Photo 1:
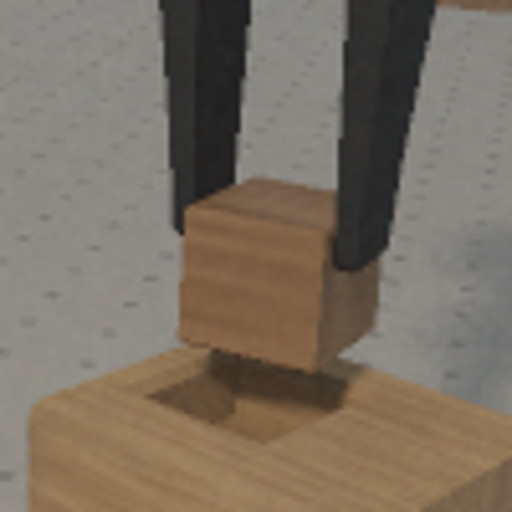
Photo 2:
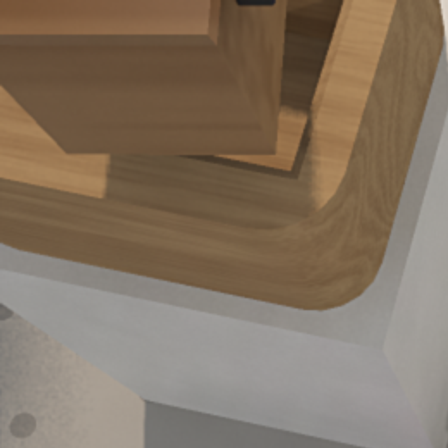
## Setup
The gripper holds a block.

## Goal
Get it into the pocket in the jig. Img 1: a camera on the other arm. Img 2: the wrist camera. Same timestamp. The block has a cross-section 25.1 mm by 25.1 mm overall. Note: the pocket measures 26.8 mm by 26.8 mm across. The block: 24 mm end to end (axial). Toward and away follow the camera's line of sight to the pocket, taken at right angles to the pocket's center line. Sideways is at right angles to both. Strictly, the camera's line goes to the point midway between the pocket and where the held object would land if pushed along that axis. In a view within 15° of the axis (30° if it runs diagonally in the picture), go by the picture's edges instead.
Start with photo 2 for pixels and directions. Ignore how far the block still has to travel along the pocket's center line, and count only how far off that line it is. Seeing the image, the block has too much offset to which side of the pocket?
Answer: The left

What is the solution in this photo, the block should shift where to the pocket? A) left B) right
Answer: B

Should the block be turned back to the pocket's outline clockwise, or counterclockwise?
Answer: clockwise

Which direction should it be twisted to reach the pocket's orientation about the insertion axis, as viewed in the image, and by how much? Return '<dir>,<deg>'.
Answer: clockwise,12

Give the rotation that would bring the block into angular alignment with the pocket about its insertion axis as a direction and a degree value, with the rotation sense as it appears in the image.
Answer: clockwise 12 deg

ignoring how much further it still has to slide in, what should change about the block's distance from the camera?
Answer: make it farther
